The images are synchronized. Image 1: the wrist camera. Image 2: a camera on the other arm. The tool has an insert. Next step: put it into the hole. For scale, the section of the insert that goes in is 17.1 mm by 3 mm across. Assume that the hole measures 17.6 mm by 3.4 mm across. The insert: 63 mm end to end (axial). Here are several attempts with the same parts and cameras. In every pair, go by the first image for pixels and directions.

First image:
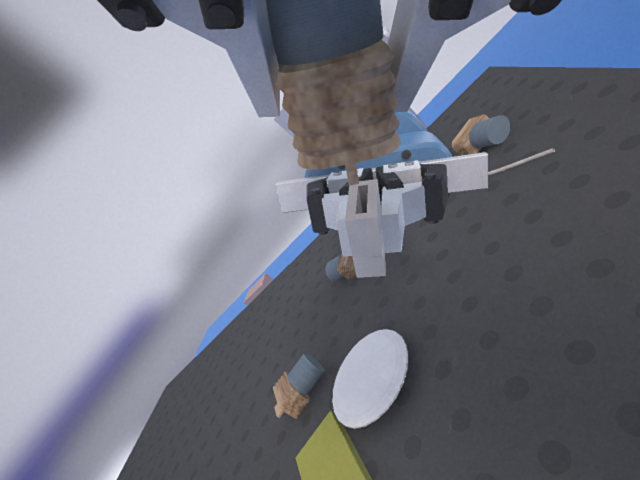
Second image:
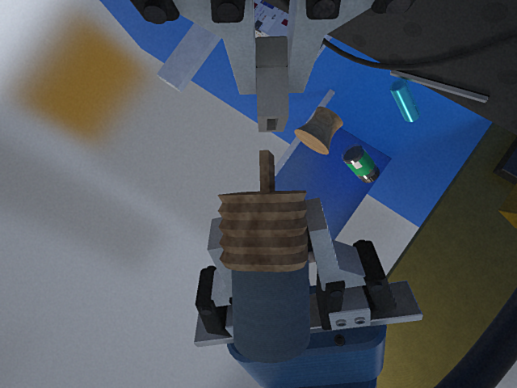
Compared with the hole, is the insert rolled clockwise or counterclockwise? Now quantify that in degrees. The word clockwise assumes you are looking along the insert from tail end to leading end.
Counterclockwise, 8°
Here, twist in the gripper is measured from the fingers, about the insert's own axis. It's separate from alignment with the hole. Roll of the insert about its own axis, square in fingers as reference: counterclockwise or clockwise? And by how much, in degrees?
0°
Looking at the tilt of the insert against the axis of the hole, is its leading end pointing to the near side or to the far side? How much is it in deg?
0°
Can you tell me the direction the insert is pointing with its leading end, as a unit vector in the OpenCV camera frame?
[0.21, 0.79, 0.58]
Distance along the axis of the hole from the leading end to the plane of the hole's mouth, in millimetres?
9.5 mm

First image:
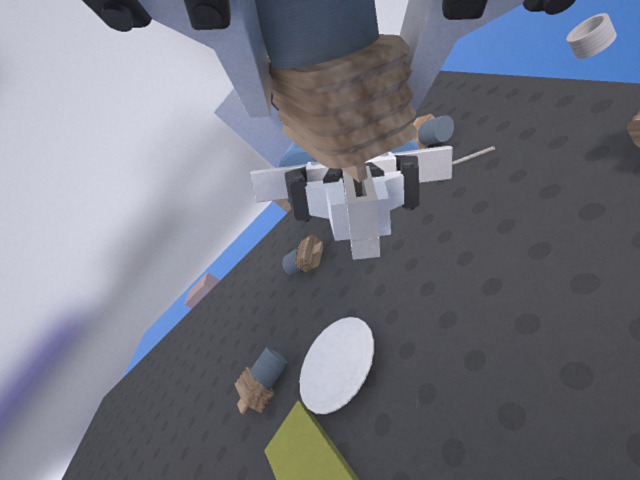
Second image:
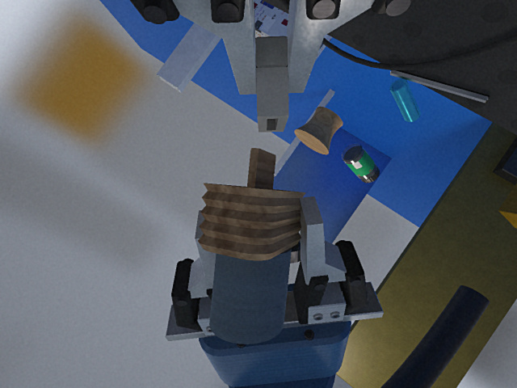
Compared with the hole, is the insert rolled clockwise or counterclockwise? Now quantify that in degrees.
Counterclockwise, 23°
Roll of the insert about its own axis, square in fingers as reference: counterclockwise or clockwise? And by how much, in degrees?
Counterclockwise, 23°
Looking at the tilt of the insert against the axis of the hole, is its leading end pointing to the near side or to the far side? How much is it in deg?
Far side, 1°
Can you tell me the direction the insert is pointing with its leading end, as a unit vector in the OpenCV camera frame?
[0.25, 0.76, 0.60]
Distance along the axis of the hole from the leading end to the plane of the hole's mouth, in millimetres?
8.2 mm

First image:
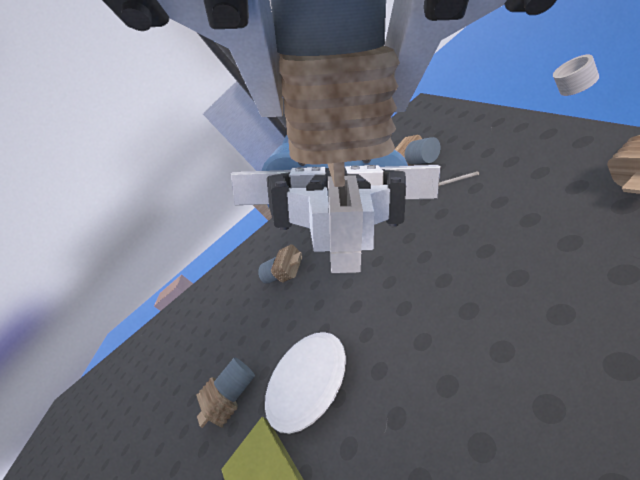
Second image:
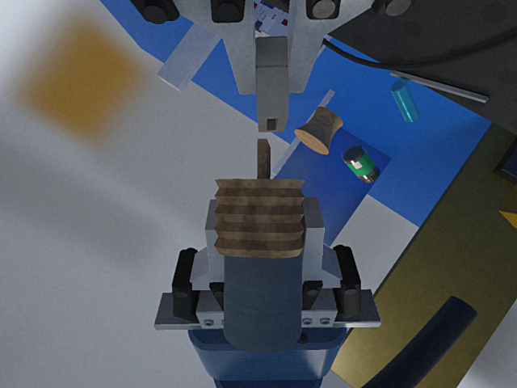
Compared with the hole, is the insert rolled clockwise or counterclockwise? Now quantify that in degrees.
Counterclockwise, 5°
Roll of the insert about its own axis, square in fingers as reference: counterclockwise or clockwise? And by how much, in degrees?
Counterclockwise, 5°
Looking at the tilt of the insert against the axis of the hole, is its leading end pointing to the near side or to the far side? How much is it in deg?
Near side, 1°
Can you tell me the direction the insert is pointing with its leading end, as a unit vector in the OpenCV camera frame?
[0.07, 0.82, 0.57]
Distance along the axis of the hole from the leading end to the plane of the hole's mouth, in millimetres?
6.1 mm

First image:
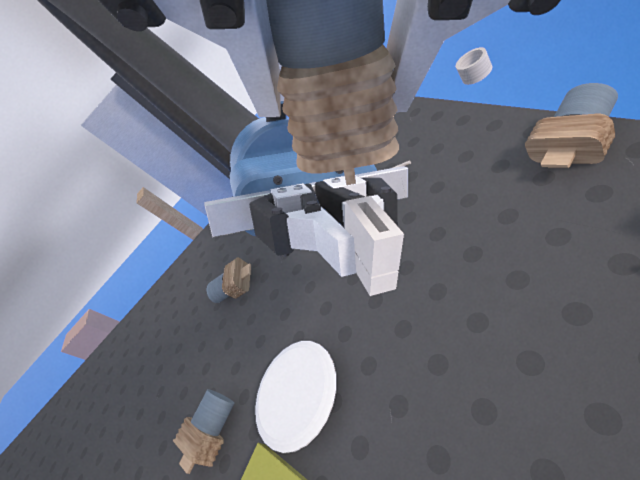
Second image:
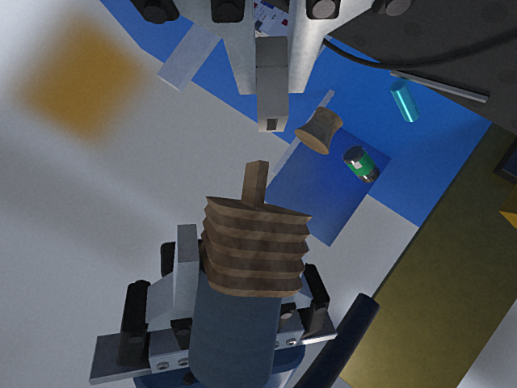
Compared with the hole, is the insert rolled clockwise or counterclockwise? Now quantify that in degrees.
Clockwise, 17°
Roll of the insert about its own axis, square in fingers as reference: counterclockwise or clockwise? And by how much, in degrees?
0°
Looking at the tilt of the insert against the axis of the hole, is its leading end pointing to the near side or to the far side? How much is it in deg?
Far side, 3°
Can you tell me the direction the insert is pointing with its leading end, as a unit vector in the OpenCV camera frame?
[0.19, 0.75, 0.63]
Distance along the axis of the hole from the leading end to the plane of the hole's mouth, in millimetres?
13.3 mm
